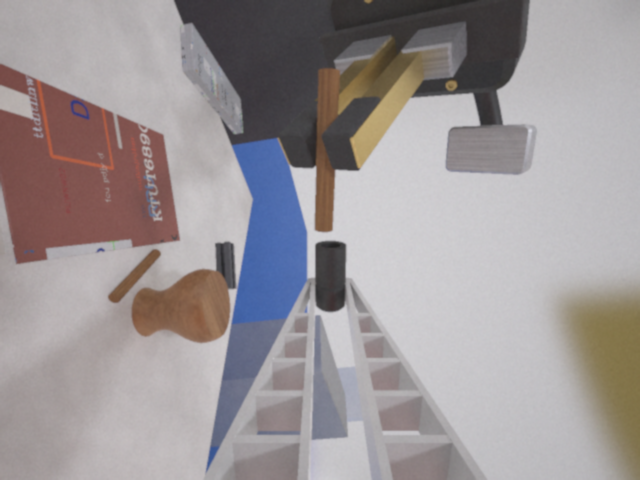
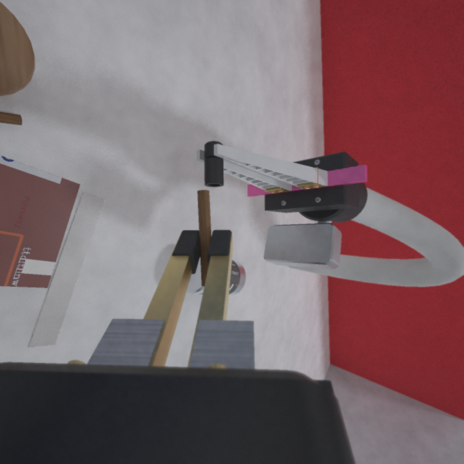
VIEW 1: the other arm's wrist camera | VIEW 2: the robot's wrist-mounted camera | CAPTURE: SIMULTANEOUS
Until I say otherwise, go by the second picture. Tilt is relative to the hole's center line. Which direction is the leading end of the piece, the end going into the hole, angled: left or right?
left
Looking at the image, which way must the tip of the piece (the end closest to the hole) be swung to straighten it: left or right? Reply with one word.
right
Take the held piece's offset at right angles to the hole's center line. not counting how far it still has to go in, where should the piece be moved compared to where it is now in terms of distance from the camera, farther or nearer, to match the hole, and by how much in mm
farther, 2.8 mm
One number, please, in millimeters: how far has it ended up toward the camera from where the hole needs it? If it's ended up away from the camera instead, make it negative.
+2.8 mm
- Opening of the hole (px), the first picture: (330, 244)
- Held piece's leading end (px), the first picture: (323, 229)
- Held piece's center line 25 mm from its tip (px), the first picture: (326, 159)
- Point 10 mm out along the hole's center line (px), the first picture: (331, 217)
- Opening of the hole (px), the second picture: (214, 185)
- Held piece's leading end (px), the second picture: (203, 190)
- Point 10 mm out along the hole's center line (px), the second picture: (214, 202)
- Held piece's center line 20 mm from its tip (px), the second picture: (204, 226)
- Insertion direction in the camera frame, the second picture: [-0.01, -1.00, 0.02]
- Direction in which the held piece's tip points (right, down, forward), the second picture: [-0.05, -1.00, 0.02]
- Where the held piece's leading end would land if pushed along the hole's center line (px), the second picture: (203, 184)
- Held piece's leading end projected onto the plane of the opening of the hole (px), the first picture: (323, 239)
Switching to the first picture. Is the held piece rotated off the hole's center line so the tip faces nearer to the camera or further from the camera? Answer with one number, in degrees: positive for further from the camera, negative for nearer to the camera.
1
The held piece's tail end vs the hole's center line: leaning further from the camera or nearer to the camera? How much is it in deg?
1 degree nearer
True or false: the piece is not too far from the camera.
False
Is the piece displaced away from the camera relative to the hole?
Yes
